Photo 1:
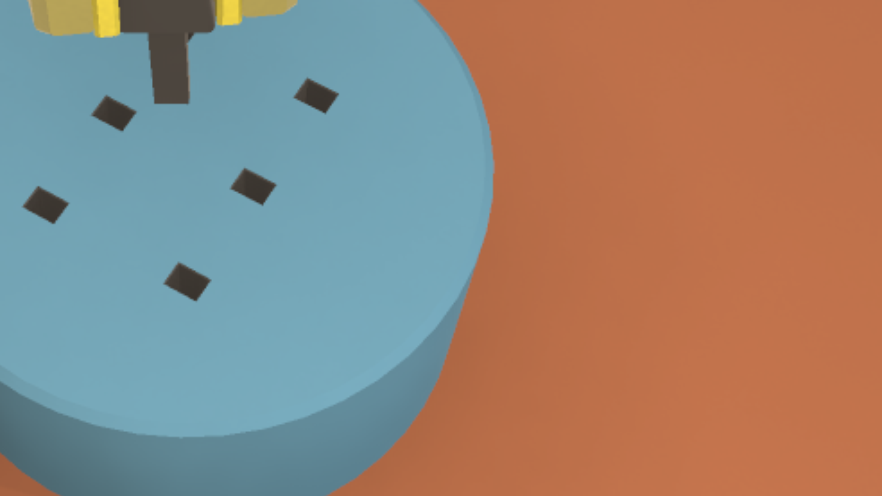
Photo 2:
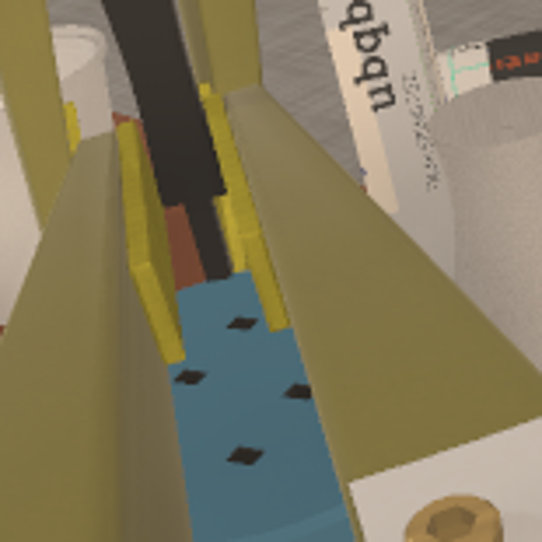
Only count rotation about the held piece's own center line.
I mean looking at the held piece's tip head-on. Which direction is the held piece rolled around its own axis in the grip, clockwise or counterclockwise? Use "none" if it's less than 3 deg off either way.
Counterclockwise

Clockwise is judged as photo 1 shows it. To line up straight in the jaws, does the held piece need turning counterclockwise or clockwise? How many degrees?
Counterclockwise, 8.8 deg

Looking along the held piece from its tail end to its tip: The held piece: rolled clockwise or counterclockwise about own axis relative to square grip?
Clockwise
